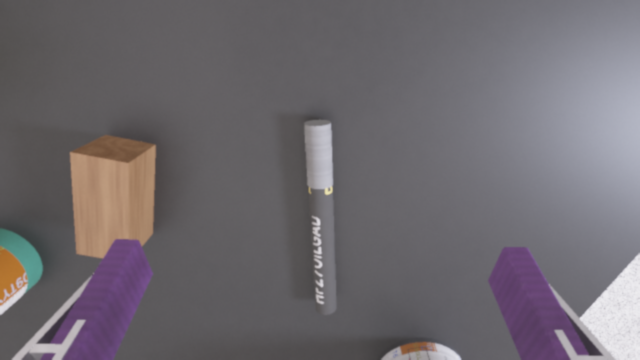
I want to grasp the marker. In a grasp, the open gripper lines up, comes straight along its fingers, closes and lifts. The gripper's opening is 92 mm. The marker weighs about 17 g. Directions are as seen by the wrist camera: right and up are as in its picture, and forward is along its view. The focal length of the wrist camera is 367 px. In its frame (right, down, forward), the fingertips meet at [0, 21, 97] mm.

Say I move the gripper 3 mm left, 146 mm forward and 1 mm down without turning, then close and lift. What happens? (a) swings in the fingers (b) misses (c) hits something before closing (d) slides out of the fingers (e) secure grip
e

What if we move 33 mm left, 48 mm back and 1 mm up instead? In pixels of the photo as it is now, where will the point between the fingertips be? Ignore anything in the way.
[75, 329]

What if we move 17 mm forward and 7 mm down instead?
[320, 272]

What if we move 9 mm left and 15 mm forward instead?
[290, 249]

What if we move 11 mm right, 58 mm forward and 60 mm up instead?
[345, 88]

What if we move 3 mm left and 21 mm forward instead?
[311, 246]

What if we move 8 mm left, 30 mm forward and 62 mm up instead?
[298, 62]

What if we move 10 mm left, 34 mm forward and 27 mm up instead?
[293, 164]
